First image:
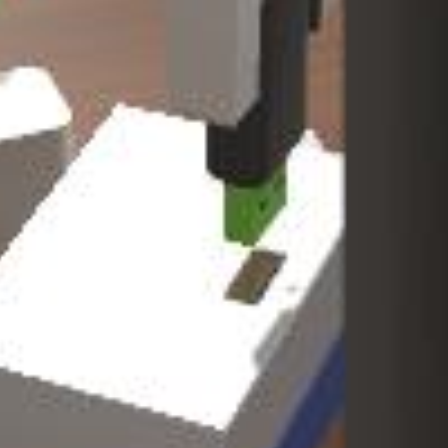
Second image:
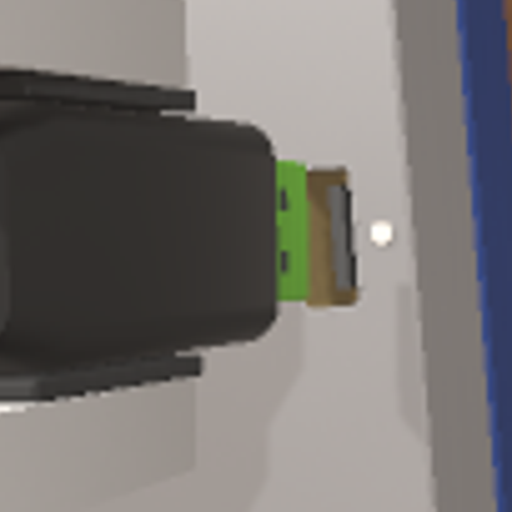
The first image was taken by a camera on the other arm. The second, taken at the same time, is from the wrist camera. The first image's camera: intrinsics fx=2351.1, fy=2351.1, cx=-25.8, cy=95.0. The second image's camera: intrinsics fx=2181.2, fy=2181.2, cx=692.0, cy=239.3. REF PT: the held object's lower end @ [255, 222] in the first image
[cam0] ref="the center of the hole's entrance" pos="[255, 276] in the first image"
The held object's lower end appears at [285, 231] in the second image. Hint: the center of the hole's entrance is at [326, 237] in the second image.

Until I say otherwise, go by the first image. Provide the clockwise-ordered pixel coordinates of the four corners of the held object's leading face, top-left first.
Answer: [258, 195], [287, 203], [252, 250], [223, 241]
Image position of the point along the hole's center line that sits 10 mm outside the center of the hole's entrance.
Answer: [255, 220]
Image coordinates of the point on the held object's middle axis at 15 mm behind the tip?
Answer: [256, 135]
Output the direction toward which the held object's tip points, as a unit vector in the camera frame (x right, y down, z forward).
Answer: [0.06, 0.83, 0.56]
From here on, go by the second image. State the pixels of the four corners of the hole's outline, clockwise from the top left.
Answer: [294, 171], [348, 166], [359, 305], [305, 309]
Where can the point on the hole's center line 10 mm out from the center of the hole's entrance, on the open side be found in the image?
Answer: [284, 239]
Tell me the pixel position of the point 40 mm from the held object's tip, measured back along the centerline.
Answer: [61, 236]
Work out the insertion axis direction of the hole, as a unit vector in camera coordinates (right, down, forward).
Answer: [0.21, -0.01, 0.98]
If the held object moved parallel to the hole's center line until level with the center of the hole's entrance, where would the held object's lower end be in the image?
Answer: [324, 230]
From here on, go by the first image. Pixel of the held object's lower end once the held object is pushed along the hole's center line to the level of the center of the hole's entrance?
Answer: [255, 273]
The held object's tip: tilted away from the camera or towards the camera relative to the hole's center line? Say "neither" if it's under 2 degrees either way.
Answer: neither
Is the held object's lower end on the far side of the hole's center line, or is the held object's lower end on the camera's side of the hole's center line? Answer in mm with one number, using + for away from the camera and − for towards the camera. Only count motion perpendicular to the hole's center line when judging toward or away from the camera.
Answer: 1
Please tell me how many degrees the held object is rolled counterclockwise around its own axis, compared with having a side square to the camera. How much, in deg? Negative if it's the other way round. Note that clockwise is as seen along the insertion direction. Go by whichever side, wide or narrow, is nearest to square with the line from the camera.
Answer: -24
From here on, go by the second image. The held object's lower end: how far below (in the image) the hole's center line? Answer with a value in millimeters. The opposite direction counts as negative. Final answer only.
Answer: -1
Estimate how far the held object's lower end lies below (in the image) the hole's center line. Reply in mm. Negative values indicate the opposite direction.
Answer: -1
